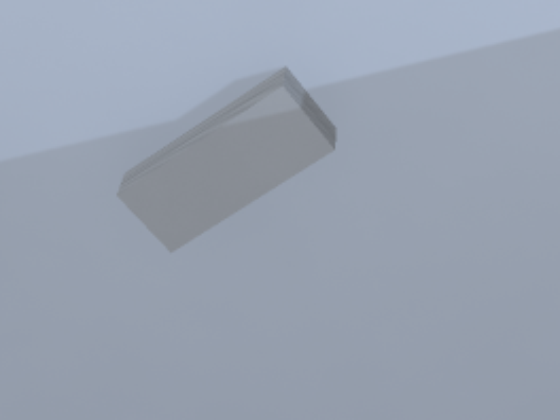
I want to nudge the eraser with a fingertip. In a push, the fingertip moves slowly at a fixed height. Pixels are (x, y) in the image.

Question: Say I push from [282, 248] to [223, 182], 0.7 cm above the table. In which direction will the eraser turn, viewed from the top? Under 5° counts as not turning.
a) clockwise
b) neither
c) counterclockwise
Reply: a
